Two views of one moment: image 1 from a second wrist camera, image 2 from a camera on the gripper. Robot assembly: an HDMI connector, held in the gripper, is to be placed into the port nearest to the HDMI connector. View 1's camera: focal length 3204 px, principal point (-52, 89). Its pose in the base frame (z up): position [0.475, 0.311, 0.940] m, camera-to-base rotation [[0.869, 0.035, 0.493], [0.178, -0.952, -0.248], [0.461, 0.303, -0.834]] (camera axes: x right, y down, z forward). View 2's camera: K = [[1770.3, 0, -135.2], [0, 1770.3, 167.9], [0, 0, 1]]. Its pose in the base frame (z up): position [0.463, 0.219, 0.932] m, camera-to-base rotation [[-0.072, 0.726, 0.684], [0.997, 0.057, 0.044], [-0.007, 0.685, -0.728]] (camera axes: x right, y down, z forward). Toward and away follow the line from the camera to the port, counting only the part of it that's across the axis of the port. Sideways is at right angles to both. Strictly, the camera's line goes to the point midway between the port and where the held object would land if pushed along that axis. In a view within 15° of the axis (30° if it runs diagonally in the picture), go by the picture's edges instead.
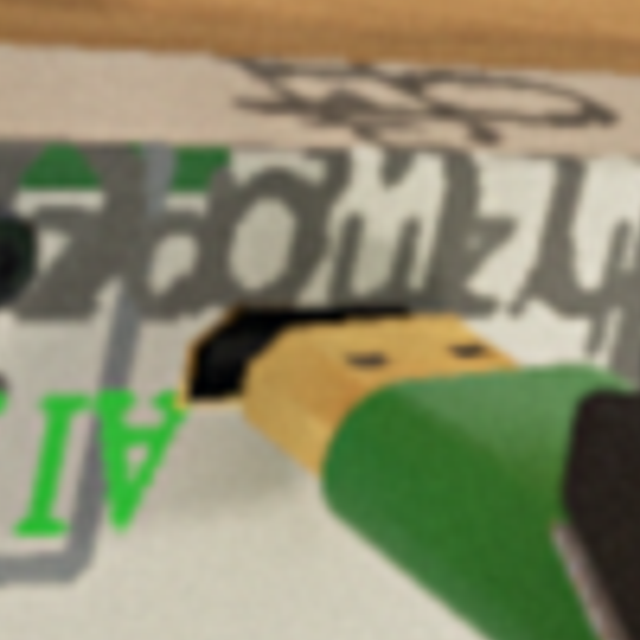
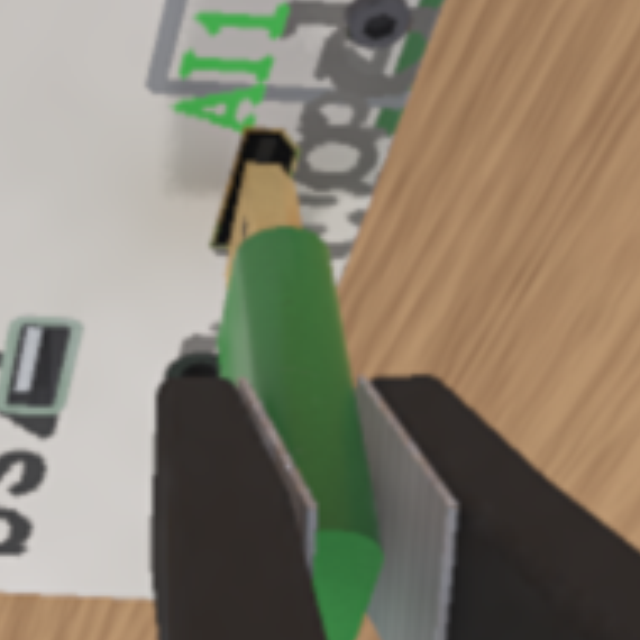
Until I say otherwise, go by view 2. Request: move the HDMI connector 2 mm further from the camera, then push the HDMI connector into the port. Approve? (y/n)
No. That move goes the wrong way. Swing the HDMI connector's back end 3° to the right, pivoting on its tip. Turn it 4° clockwise, as seen from its back end. Move the HDMI connector 2 mm nearer to the camera. Then slide it straight in.
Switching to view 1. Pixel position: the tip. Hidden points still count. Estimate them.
(361, 361)
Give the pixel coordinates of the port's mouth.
(310, 354)
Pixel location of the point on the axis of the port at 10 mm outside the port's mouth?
(426, 432)
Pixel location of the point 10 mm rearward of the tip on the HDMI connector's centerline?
(481, 449)
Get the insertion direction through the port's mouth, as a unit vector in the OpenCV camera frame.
[-0.46, -0.30, 0.83]
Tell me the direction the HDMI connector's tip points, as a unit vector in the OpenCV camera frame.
[-0.46, -0.35, 0.81]
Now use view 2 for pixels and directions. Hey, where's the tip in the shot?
(260, 219)
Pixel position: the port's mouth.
(256, 190)
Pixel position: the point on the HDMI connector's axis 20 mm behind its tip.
(285, 394)
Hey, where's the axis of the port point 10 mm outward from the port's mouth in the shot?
(274, 271)
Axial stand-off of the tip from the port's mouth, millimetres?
2 mm
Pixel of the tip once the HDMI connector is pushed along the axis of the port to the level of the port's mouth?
(256, 203)
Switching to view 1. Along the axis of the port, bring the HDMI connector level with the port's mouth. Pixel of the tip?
(339, 346)
